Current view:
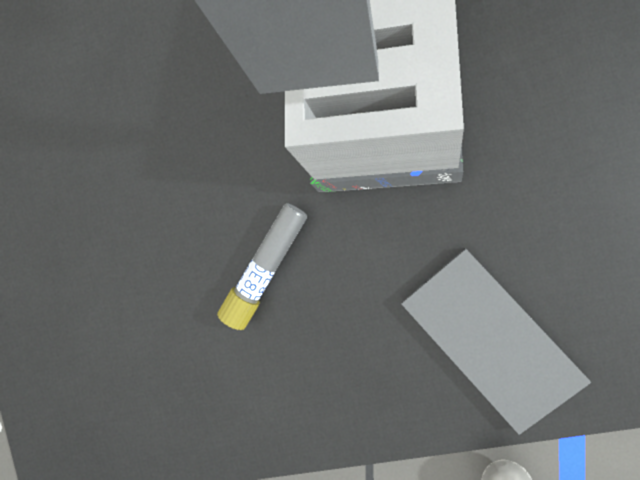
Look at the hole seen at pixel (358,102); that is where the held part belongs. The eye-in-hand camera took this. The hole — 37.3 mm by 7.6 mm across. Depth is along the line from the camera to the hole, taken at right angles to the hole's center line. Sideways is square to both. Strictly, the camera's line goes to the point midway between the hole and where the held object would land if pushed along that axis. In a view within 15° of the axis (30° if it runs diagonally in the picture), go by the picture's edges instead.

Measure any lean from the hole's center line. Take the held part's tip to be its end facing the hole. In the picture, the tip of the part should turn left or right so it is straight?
right

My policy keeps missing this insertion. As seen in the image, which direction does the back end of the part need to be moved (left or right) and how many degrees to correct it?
Left, 2 degrees

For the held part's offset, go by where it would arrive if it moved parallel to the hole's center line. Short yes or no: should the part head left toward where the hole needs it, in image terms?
No

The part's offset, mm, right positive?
-8.4 mm

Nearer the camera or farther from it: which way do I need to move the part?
Nearer the camera.
